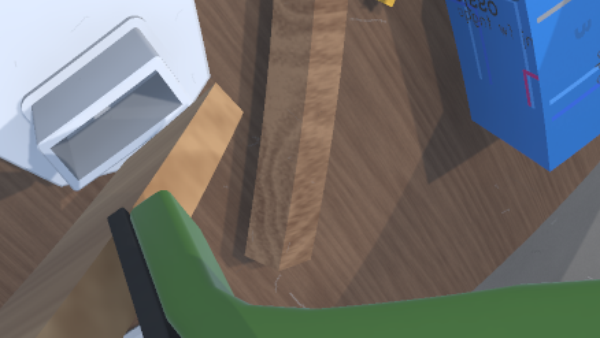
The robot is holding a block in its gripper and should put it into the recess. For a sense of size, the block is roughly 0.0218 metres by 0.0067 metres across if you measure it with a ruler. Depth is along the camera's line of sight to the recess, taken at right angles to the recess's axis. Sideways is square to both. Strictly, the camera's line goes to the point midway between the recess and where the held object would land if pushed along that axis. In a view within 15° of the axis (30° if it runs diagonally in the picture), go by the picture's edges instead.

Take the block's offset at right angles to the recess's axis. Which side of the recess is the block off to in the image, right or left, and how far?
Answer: Right, 9.7 mm
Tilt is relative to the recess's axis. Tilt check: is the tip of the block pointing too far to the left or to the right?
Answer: right
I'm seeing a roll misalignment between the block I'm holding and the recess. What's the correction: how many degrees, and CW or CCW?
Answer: 11° CW
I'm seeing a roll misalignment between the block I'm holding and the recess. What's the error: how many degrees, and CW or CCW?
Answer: 11° CCW
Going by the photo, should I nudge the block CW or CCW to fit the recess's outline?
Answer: Nudge it 11° CW.
